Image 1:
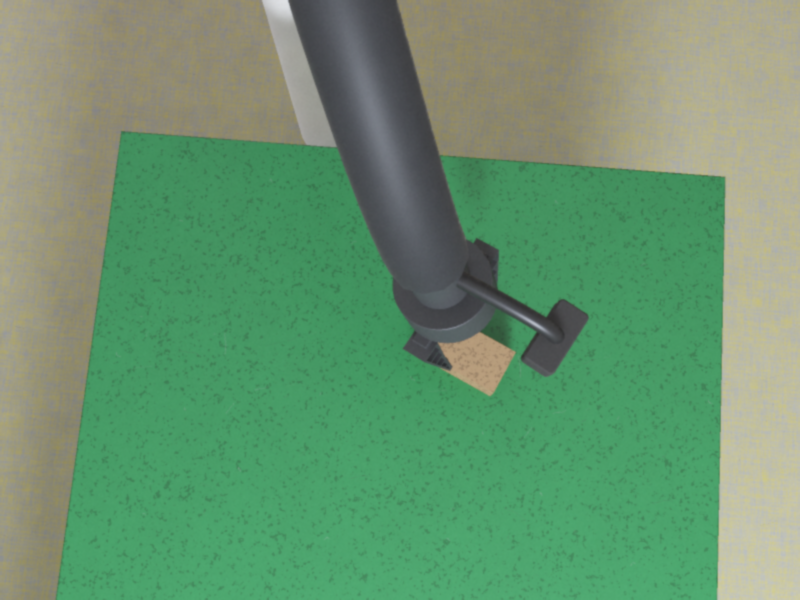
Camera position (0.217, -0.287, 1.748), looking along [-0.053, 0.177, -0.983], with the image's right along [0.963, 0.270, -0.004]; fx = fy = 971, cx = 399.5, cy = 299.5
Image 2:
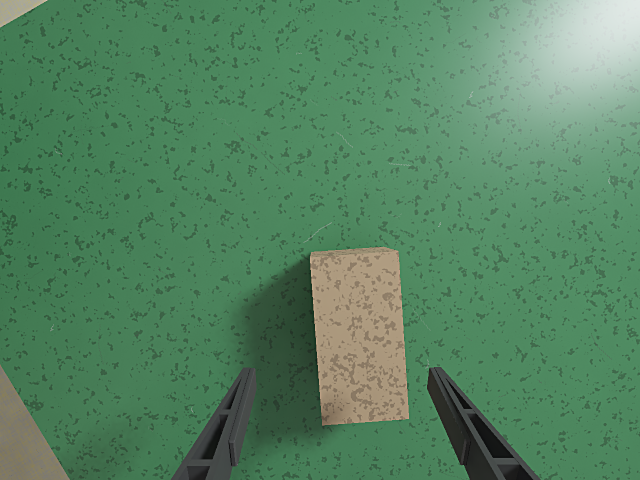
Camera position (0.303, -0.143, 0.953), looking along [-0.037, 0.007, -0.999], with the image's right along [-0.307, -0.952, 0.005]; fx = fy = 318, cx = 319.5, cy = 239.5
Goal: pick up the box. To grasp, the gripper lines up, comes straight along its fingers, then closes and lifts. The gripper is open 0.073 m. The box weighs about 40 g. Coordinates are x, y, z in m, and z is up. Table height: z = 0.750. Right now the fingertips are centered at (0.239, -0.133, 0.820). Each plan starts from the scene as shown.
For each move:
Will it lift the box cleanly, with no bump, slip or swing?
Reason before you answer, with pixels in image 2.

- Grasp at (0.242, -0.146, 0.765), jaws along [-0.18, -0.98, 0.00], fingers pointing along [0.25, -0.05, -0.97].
Open fingertips: (293, 332) and (414, 316)
Their height above the table: 0.015 m
Way in: clear.
The fingers overlap it by 0.026 m from their tips.
Width at the pads: 0.046 m
Once gripped, the pads press on it head-on.
Weight: about 40 g
Center of mass: (355, 327)
The pads can hold that.
Answer: Yes

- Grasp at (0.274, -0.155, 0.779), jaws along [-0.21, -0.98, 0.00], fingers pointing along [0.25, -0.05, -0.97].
Open fingertips: (289, 277) and (421, 264)
Their height above the table: 0.029 m
Way in: clear.
The fingers overlap it by 0.011 m from their tips.
Width at the pads: 0.046 m
Once gripped, the pads press on it head-on.
Weight: about 40 g
Center of mass: (355, 327)
The pads can hold that.
Answer: Yes

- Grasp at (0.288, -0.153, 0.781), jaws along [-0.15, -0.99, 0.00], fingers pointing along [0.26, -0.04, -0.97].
Open fingertips: (278, 260) and (411, 238)
Their height above the table: 0.031 m
Way in: clear.
The fingers overlap it by 0.009 m from their tips.
Width at the pads: 0.045 m
Once gripped, the pads press on it head-on.
Weight: about 40 g
Center of mass: (355, 327)
The pads can hold that.
Answer: Yes

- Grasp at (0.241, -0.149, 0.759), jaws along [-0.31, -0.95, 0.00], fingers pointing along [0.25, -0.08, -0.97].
Open fingertips: (298, 320) and (416, 320)
Their height above the table: 0.009 m
Way in: clear.
The fingers overlap it by 0.032 m from their tips.
Width at the pads: 0.047 m
Once gripped, the pads press on it head-on.
Weight: about 40 g
Center of mass: (355, 327)
The pads can hold that.
Answer: Yes

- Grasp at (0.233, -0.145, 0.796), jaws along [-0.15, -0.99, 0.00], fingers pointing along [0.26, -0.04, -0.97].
Open fingertips: (293, 371) and (436, 348)
Their height above the table: 0.046 m
Way in: clear.
Between the pads: nothing. They close 0.007 m short of it.
Answer: No

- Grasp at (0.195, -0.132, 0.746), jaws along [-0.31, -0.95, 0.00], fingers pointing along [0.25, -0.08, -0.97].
Open fingertips: (297, 389) and (407, 388)
Their height above the table: -0.004 m
Way in: a finger hits the table at (293, 401).
Answer: No
